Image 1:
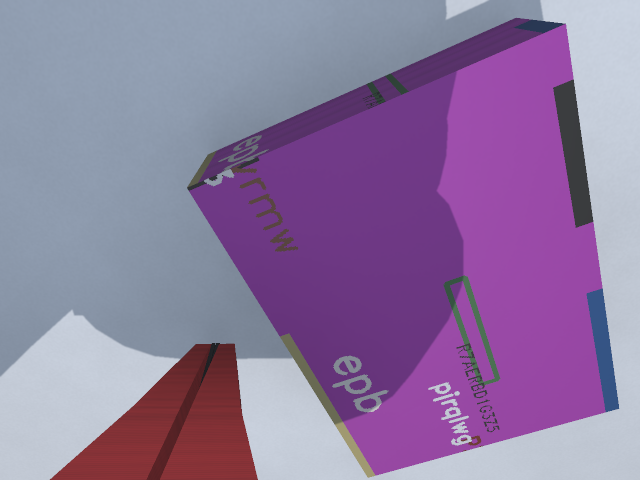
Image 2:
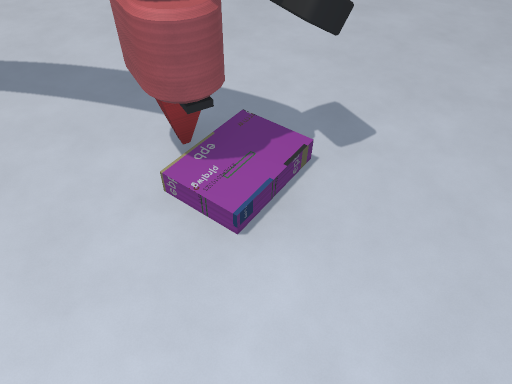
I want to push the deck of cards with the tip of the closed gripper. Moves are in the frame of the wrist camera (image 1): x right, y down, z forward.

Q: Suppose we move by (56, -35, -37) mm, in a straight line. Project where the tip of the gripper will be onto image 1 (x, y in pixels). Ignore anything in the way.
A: (465, 218)

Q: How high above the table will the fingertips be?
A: 21 mm

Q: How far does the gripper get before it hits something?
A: About 16 mm
